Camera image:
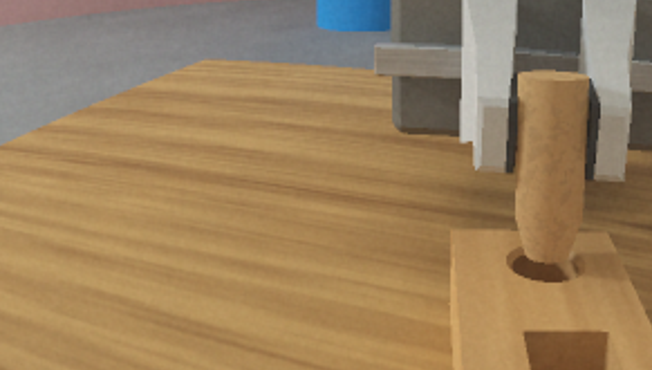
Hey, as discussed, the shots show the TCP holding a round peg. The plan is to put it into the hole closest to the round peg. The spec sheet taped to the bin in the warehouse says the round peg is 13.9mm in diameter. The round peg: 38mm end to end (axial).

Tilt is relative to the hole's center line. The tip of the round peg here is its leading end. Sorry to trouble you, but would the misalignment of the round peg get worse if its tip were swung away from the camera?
No
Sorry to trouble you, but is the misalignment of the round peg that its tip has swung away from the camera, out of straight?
No
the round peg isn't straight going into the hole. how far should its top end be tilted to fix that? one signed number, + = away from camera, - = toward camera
-6.0°
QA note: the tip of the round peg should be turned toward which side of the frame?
Left
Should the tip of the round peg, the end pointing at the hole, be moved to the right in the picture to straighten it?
No
